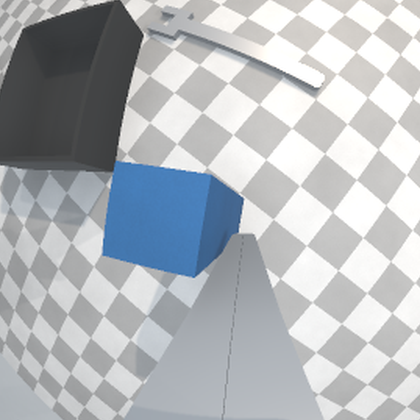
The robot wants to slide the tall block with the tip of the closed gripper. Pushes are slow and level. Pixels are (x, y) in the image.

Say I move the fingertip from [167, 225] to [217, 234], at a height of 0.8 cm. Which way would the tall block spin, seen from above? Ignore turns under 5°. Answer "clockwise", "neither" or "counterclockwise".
counterclockwise
